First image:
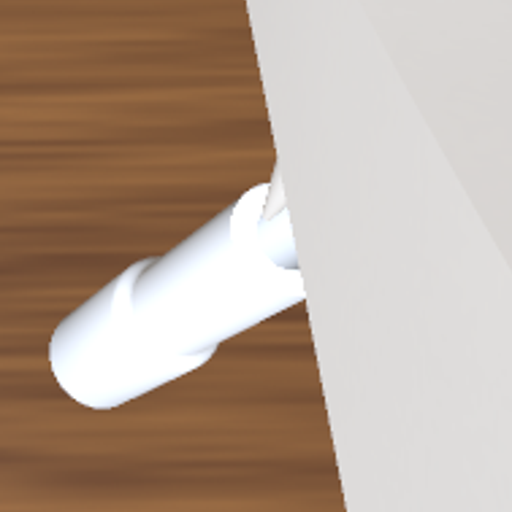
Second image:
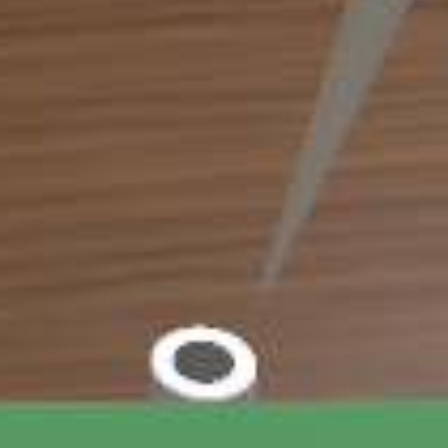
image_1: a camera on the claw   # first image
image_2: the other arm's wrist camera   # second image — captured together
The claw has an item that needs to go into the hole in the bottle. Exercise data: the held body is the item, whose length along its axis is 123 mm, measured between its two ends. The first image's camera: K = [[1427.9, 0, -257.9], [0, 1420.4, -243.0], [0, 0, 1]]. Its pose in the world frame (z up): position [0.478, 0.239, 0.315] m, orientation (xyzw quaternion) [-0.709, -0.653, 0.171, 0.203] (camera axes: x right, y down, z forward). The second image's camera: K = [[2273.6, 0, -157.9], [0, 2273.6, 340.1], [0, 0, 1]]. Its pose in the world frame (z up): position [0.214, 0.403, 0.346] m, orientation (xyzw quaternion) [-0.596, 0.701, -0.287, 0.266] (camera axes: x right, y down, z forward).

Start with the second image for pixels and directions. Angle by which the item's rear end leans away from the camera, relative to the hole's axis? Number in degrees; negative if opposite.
4
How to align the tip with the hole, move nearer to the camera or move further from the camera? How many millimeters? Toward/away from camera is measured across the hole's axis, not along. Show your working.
The second image: tip at (264,288), hole at (203,361)
The first image: tip at (267,214), hole at (288,237)
Let g be the gap along the axis, d the offset away from the second image's camera, and s the offset to the right in the second image
s ≈ 7.3 mm
In the second image it looks 11.3 mm out along the axis: 0.72 g + 0.7 d - 0.01 s = 11.3
In the first image it looks -0.4 mm out along the axis: 0.41 g - 0.63 d - 0.66 s = -0.4
Solving: g = 13.9 mm, d = 2.0 mm
Answer: nearer, 2.0 mm
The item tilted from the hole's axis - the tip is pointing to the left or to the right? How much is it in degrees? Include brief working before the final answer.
Tip at (264,288)
30 mm back along its center line: (331,120)
If it were straight, that would be at (286,121)
The difference has a component of 44.2 px to the right
At about 7.68 px/mm, that's 44.2 / 7.68 = 5.8 mm
Its rear end leans asin(5.8 / 30) = 11° that way, so its tip points to the left
Answer: left, 11 degrees
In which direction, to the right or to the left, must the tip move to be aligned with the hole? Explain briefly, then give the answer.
Tip at (264,288), hole at (203,361)
Gap along the axis ≈ 13.8 mm
Pushed straight in, it lands at (255,358)
Its miss has a component of 50.7 px to the right
Scale that way ≈ 6.96 px/mm
Offset = 50.7 / 6.96 = 7.3 mm
Answer: left
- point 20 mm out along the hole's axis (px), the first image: (343,202)
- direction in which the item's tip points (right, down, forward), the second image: [-0.17, 0.73, 0.67]
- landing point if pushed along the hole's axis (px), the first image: (233,237)
